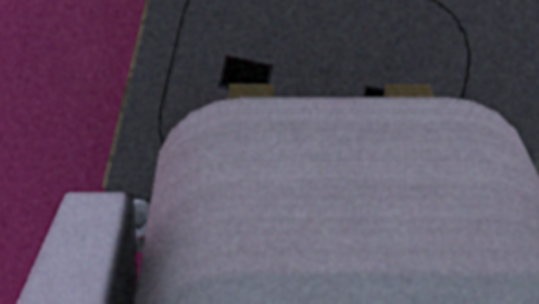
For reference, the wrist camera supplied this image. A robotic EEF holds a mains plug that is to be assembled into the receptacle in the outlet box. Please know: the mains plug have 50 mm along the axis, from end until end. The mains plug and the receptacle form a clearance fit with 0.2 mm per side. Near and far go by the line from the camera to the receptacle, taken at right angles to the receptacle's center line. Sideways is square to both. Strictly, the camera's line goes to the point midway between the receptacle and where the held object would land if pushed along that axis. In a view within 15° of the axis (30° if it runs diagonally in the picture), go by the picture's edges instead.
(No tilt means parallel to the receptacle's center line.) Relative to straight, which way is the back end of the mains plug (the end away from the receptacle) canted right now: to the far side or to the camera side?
Far side
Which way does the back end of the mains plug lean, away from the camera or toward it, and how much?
Away from the camera, 12 degrees.
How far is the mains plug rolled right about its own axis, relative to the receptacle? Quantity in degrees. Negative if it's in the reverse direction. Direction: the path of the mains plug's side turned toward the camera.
-14
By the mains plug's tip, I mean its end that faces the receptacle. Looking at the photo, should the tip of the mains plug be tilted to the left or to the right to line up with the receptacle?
To the left.
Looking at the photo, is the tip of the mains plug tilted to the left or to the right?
To the right.
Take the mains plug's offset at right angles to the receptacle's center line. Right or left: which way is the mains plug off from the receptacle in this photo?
It's off to the right.
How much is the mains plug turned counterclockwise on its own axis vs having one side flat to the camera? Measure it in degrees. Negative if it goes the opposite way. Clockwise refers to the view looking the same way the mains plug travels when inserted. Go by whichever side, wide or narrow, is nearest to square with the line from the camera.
-9
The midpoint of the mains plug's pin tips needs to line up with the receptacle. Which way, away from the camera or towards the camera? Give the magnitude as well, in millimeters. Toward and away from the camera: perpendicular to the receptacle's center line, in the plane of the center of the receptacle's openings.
Away, 2 mm
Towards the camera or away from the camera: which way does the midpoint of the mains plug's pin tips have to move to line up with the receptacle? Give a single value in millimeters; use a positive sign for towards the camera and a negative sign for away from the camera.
-2
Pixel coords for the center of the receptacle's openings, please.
(316, 91)
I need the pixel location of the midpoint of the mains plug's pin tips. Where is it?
(328, 94)
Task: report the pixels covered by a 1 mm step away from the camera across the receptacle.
6.4
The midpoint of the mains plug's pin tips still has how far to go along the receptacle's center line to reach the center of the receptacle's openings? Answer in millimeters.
8 mm
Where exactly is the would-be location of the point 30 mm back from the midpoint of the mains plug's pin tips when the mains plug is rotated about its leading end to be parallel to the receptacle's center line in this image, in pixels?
(371, 174)
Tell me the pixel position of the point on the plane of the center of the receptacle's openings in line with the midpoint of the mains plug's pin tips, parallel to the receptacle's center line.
(320, 78)
